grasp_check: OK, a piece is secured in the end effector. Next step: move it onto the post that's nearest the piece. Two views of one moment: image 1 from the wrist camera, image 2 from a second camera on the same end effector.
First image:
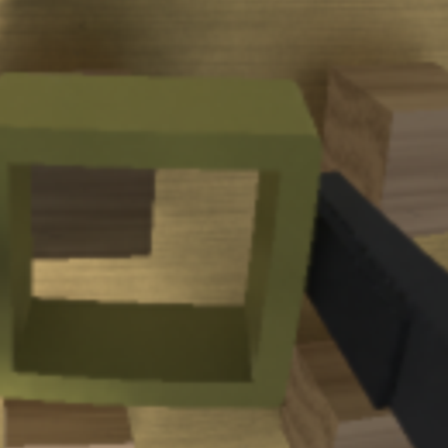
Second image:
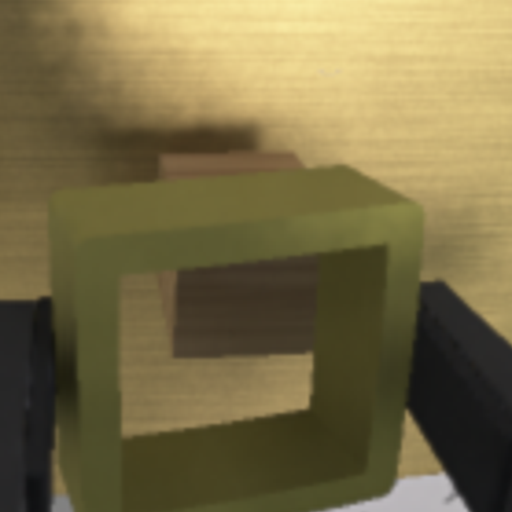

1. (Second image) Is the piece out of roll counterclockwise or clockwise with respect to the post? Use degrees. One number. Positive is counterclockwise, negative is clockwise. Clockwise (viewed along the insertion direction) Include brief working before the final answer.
Across its leading end, its midline runs from (52, 341) to (346, 304)
Matched to the post, that would run from (52, 338) to (346, 306)
So it's rolled about 1° counterclockwise
=> 1

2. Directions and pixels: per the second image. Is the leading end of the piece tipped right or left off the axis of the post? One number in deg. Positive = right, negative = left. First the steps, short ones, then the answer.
Leading end at (206, 324)
10 mm back along its center line: (242, 370)
If it were straight, that would be at (221, 379)
The difference has a component of 23.1 px right
At about 11.86 px/mm, that's 23.1 / 11.86 = 1.9 mm
Its back end leans asin(1.9 / 10) = 11° that way, so its leading end points left
=> -11
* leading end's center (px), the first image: (142, 211)
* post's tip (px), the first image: (81, 193)
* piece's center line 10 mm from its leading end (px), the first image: (139, 263)
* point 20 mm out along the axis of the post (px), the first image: (102, 285)
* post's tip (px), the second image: (254, 288)
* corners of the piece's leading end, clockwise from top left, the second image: (46, 189), (354, 162), (335, 429), (57, 473)
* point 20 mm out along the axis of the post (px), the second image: (297, 395)
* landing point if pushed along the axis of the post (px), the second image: (198, 295)
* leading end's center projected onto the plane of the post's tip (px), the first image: (133, 187)
